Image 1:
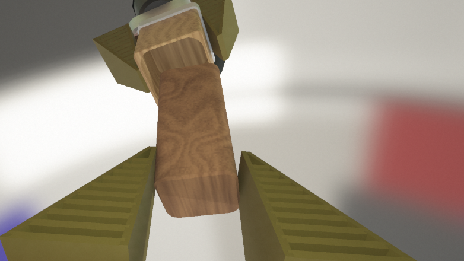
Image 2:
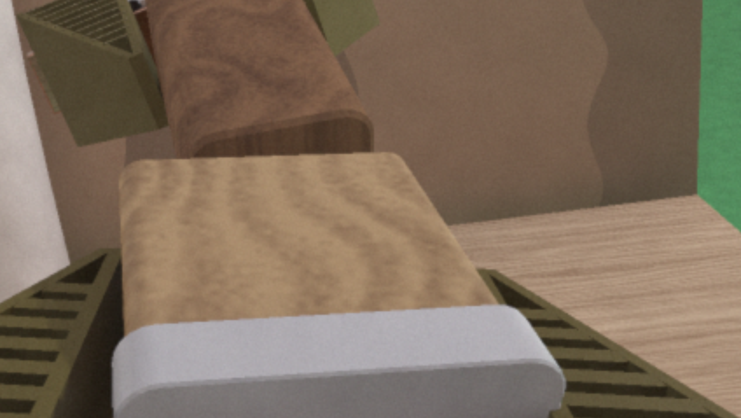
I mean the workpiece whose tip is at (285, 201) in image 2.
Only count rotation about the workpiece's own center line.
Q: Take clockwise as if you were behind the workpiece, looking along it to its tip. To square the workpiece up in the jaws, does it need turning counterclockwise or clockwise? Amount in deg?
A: clockwise, 12 degrees

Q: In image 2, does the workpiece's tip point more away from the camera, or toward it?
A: toward

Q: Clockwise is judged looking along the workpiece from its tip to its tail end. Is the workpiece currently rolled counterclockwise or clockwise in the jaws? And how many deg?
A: clockwise, 12 degrees
